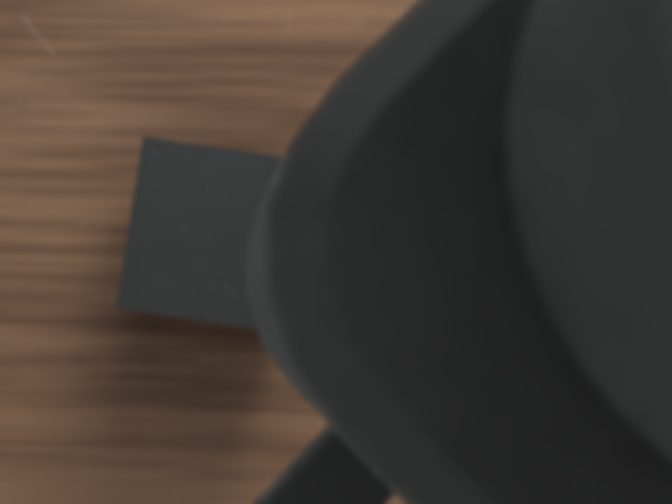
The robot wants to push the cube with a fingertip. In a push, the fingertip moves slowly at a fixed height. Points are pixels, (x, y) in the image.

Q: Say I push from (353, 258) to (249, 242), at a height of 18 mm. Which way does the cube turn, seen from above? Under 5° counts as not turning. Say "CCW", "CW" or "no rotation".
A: no rotation
